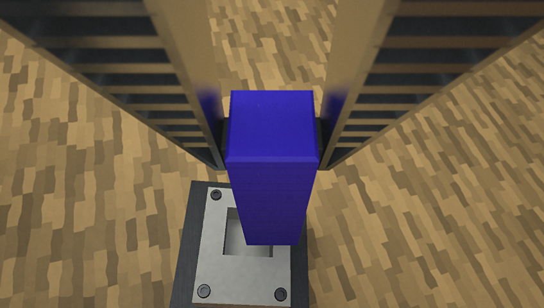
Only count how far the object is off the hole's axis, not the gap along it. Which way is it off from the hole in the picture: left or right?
Right
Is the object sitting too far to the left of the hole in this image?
No
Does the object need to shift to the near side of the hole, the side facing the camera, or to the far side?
near
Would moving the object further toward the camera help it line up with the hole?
Yes
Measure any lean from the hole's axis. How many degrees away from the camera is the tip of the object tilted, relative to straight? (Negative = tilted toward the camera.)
2°
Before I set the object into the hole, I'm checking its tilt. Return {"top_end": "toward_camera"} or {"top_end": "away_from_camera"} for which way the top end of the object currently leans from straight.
{"top_end": "toward_camera"}
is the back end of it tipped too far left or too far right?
left
